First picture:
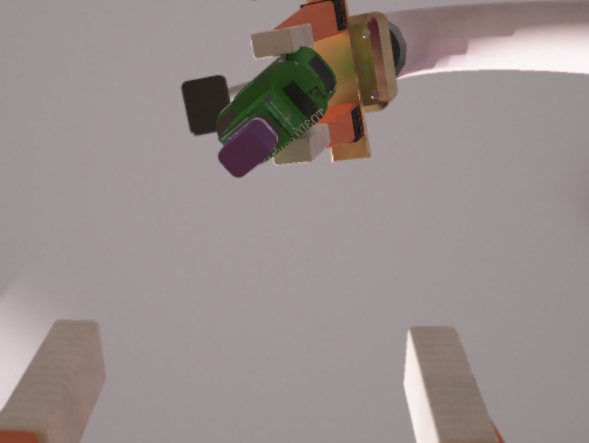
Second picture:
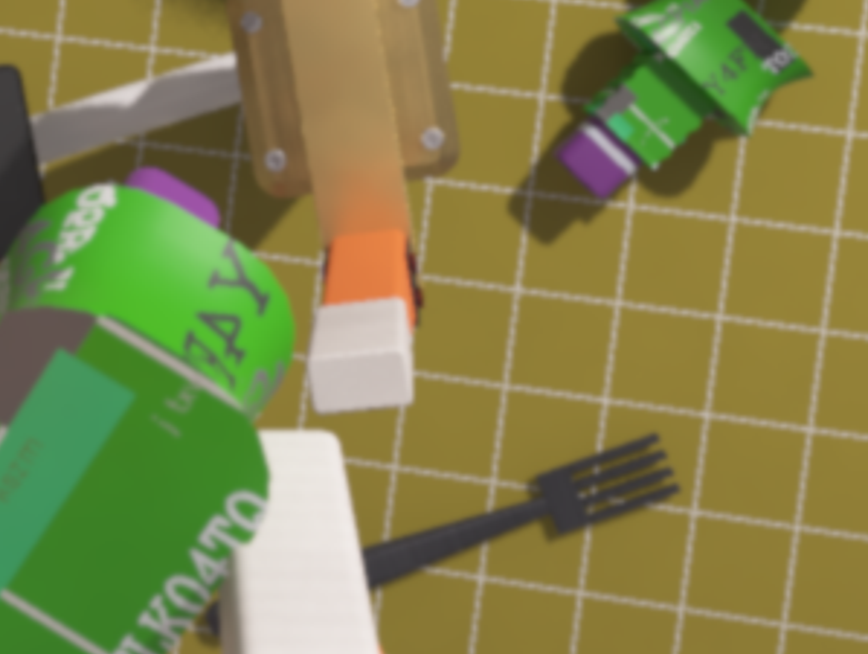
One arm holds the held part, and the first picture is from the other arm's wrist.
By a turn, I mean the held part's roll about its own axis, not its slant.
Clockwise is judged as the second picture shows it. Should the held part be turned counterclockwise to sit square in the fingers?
yes
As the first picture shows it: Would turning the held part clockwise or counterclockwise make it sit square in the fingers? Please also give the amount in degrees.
clockwise, 30 degrees
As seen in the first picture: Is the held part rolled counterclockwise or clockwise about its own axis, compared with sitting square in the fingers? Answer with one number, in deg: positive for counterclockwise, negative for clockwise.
+30
